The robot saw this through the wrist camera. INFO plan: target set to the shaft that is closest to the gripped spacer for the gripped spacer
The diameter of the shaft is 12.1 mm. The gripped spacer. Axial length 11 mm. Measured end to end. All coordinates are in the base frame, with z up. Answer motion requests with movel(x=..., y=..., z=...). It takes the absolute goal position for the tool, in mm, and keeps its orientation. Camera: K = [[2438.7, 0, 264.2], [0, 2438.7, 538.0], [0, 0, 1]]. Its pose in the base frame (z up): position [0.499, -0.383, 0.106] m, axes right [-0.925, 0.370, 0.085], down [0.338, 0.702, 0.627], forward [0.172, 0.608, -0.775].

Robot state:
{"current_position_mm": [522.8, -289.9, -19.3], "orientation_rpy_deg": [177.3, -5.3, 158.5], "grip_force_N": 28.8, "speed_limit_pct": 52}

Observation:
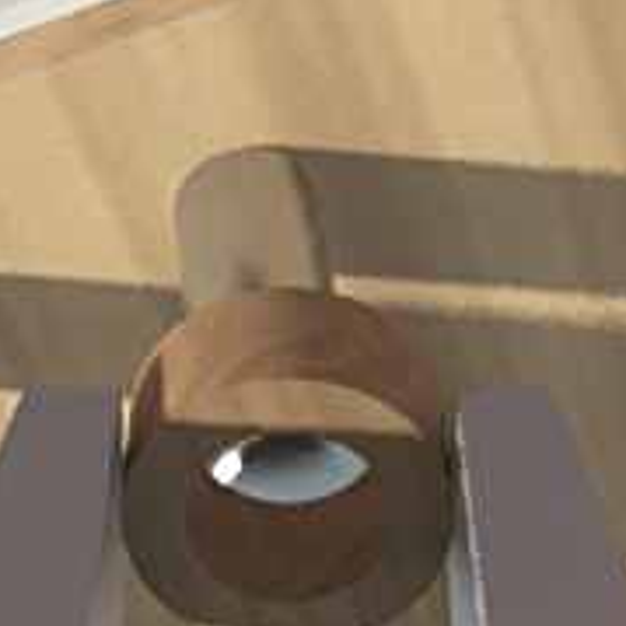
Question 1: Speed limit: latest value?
52%

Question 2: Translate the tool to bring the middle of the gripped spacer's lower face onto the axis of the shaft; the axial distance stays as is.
movel(x=526.1, y=-280.2, z=-19.3)
